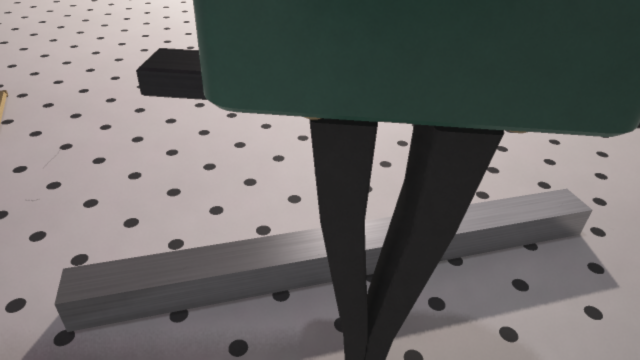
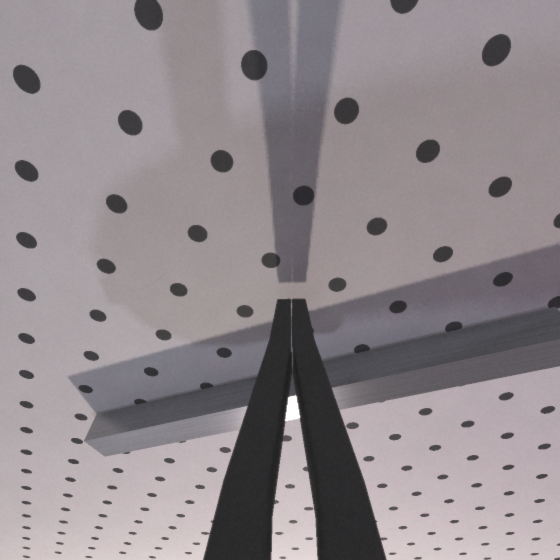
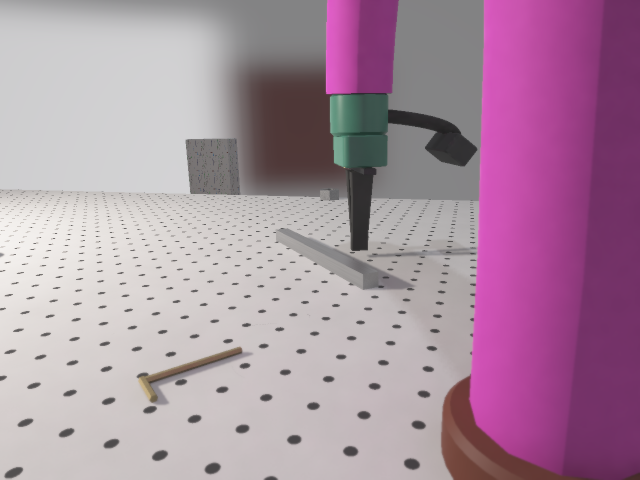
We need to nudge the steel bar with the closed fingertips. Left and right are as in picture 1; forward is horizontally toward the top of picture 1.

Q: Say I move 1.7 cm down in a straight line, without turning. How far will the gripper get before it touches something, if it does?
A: About 0.8 cm
